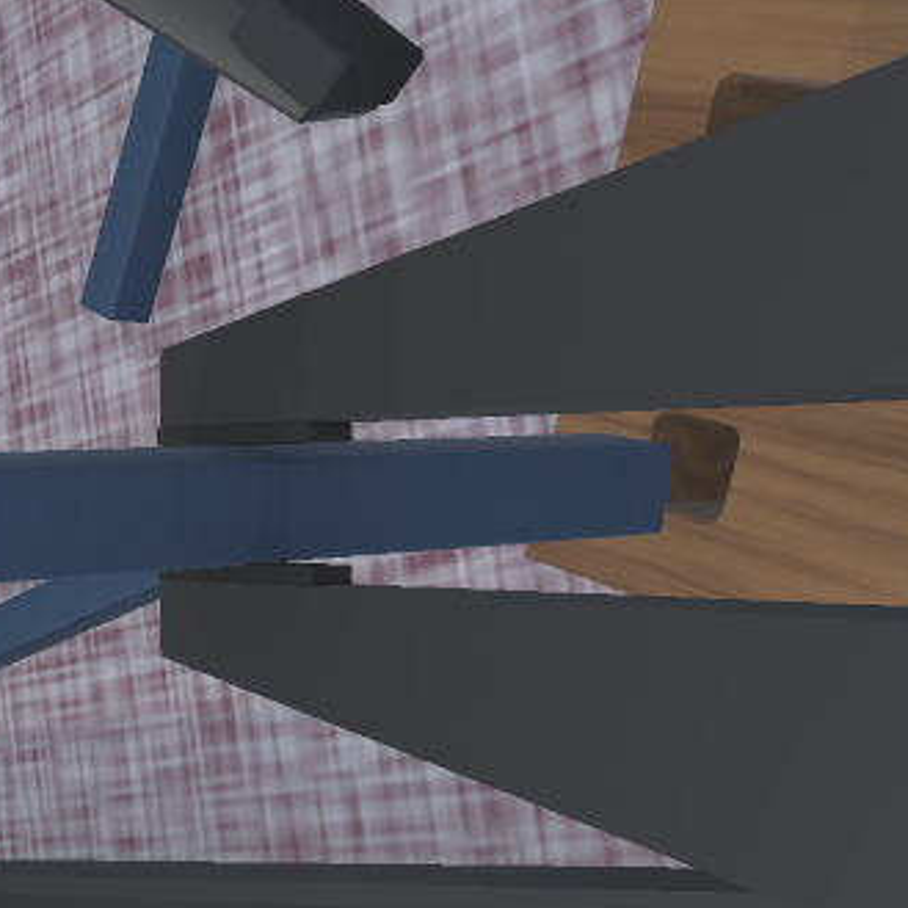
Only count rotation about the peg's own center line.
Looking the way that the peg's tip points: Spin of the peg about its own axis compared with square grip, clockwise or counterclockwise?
clockwise

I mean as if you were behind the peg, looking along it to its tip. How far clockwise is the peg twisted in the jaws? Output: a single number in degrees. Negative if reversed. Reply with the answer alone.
10

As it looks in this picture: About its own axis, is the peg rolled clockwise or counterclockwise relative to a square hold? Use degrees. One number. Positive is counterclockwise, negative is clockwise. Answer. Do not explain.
-10

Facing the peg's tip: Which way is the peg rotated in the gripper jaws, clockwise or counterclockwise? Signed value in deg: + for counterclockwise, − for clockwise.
10
